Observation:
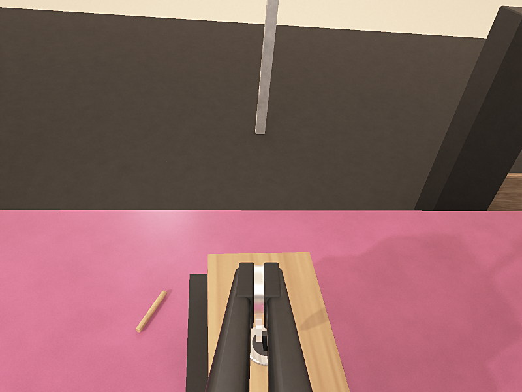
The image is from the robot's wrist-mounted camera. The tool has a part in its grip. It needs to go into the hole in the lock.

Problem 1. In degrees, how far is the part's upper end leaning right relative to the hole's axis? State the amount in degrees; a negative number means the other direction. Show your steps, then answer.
Bottom at [258, 339]
30 mm back along its center line: [258, 297]
If it were straight, that would be at [265, 297]
The difference has a component of 6.3 px left
At about 2.53 px/mm, that's 6.3 / 2.53 = 2.5 mm
Its upper end leans asin(2.5 / 30) = 5° that way, so its bottom points right
So: -5
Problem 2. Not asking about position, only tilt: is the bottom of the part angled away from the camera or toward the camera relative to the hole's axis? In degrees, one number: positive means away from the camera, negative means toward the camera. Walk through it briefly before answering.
Bottom at [258, 339]
30 mm back along its center line: [258, 297]
If it were straight, that would be at [265, 297]
The difference has a component of 1.2 px toward the camera
At about 2.05 px/mm, that's 1.2 / 2.05 = 0.6 mm
Its upper end leans asin(0.6 / 30) = 1° that way, so its bottom points away from the camera
So: 1
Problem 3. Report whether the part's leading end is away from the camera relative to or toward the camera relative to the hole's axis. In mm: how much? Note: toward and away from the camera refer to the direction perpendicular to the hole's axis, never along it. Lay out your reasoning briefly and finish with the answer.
Bottom at [258, 339], hole at [265, 343]
Gap along the axis ≈ 11.2 mm
Pushed straight in, it lands at [256, 353]
Its miss has a component of 11.8 px toward the camera
Scale that way ≈ 1.96 px/mm
Offset = 11.8 / 1.96 = 6.0 mm
So: 6.0 mm toward
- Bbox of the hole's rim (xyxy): [261, 335, 270, 351]
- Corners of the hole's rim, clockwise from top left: [261, 336], [268, 335], [270, 350], [263, 351]
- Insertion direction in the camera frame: [-0.08, 0.79, 0.61]
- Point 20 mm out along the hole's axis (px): [270, 317]
